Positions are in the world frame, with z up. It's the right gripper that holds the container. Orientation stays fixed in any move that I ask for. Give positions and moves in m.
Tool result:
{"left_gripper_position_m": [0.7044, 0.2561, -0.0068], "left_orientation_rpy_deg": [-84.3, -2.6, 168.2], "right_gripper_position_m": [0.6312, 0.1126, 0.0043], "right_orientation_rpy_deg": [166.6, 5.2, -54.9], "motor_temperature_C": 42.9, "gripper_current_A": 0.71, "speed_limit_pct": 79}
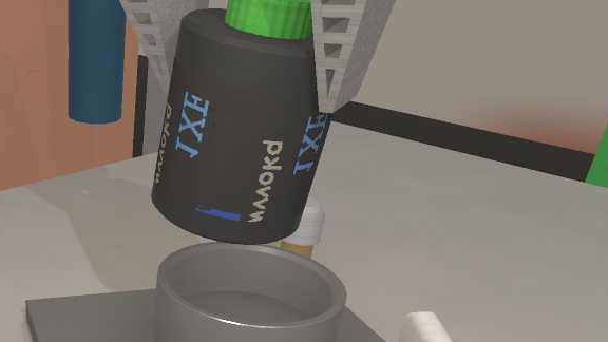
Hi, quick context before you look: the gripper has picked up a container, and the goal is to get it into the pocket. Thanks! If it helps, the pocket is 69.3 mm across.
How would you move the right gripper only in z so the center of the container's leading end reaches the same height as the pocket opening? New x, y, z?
[0.6312, 0.1126, -0.0230]

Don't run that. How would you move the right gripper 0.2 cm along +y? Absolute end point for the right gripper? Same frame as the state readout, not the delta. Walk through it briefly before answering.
Now at [0.6312, 0.1126, 0.0043]
Move by [0.0000, 0.0020, 0.0000]
x: 0.6312 + 0.0000 = 0.6312
y: 0.1126 + 0.0020 = 0.1146
z: 0.0043 + 0.0000 = 0.0043
So: [0.6312, 0.1146, 0.0043]
